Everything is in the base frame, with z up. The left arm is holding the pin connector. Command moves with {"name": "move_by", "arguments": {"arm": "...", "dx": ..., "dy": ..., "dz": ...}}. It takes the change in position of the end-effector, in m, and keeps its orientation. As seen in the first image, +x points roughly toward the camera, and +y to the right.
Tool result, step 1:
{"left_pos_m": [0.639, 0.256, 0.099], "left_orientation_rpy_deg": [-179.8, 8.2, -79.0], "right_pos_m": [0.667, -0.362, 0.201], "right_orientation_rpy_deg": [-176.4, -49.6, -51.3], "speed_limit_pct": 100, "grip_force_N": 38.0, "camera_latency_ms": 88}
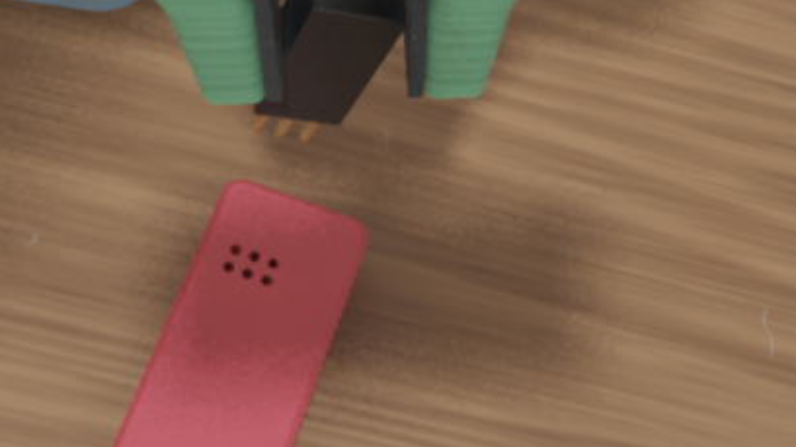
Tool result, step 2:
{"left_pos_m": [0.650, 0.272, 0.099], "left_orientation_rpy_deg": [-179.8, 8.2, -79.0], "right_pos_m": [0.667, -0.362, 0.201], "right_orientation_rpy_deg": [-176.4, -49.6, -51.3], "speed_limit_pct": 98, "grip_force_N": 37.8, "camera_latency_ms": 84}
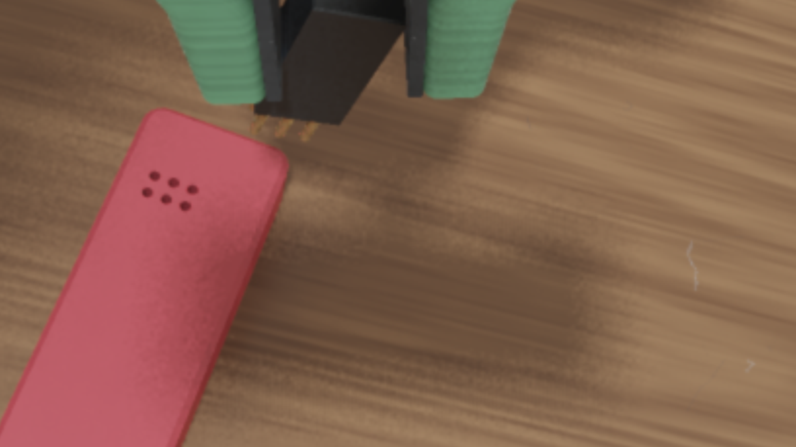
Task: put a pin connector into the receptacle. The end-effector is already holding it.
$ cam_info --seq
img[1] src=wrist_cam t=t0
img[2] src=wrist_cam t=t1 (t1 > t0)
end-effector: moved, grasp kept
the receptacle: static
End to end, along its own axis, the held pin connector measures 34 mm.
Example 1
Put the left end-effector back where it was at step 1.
{"name": "move_by", "arguments": {"arm": "left", "dx": -0.011, "dy": -0.016, "dz": 0.000}}

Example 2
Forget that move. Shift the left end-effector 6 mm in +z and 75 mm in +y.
{"name": "move_by", "arguments": {"arm": "left", "dx": 0.000, "dy": 0.075, "dz": 0.006}}
